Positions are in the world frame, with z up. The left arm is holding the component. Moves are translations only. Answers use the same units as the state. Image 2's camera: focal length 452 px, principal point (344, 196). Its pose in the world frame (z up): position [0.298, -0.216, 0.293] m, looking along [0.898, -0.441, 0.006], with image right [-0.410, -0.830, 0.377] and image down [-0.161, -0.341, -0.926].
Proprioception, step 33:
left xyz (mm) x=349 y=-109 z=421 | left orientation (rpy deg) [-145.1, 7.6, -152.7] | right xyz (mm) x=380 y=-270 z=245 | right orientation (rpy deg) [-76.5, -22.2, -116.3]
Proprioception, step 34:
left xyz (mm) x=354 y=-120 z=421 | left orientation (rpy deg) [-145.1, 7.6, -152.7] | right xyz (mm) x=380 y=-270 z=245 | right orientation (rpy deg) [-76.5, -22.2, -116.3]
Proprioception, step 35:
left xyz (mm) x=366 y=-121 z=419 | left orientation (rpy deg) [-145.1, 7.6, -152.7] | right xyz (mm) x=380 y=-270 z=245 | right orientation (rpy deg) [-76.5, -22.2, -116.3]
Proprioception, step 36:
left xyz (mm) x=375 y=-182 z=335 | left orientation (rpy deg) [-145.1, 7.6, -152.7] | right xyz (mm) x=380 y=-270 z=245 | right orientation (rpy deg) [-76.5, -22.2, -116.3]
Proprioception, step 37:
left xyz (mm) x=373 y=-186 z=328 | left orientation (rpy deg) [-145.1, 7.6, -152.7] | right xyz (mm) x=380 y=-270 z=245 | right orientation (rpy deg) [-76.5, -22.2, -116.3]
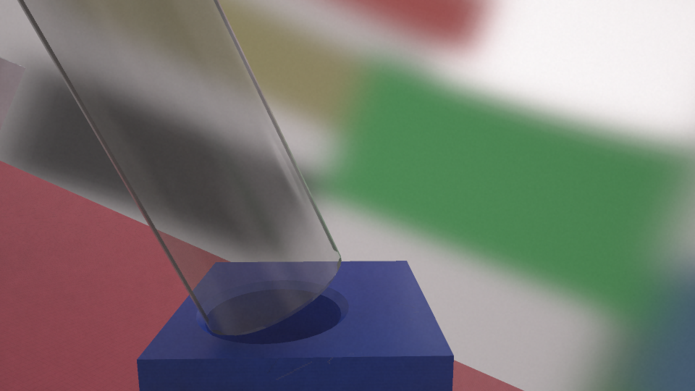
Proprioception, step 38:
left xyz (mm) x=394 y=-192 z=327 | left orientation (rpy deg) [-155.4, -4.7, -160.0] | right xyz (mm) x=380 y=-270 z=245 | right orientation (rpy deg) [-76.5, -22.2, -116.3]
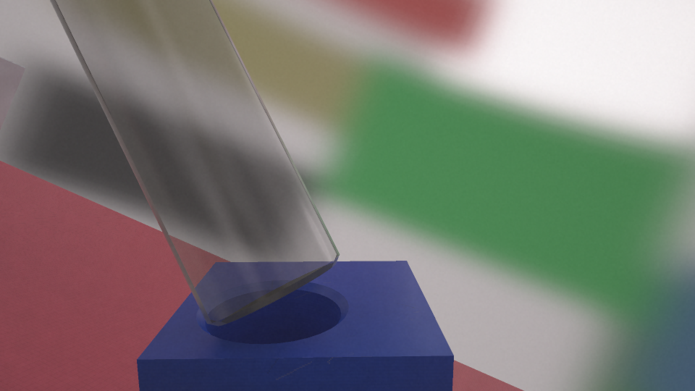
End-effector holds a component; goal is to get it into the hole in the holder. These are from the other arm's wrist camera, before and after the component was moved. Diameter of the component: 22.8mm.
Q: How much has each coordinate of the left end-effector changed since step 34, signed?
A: x=40 y=-72 z=-94
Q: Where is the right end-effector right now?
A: x=380 y=-270 z=245
